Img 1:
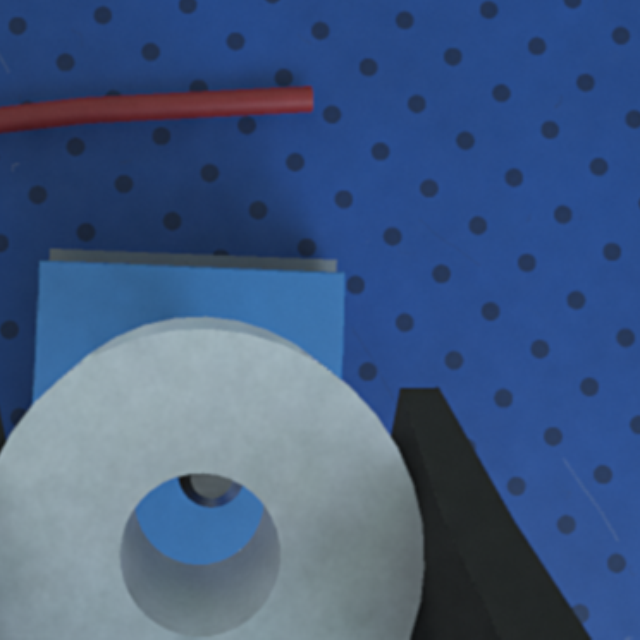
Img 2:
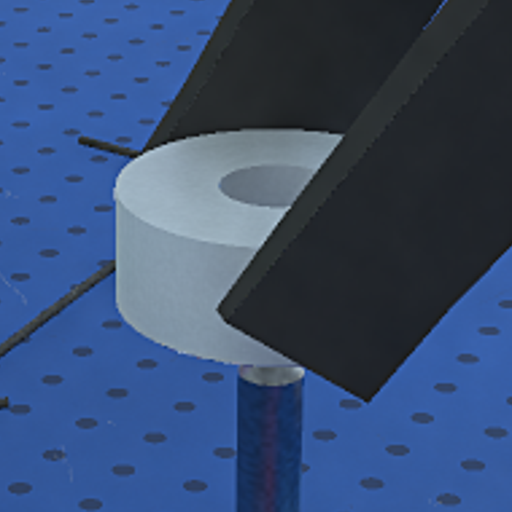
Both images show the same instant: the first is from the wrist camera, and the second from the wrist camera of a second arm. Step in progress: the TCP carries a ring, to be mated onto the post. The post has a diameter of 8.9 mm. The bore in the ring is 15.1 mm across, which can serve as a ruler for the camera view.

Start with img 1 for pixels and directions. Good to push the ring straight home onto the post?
Yes. It's lined up and straight, so guide it straight on.
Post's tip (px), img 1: [211, 477]
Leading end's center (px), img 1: [199, 498]
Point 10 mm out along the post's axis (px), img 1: [213, 501]
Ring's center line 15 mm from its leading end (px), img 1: [200, 548]
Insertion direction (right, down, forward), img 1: [-0.01, 0.05, 1.00]
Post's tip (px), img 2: [271, 359]
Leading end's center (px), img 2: [273, 299]
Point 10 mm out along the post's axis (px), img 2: [272, 292]
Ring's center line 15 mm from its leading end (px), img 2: [276, 195]
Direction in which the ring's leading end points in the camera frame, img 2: [0.04, 0.91, 0.41]
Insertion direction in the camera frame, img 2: [0.04, 0.91, 0.41]
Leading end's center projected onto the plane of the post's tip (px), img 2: [272, 364]
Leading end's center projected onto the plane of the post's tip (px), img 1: [199, 474]
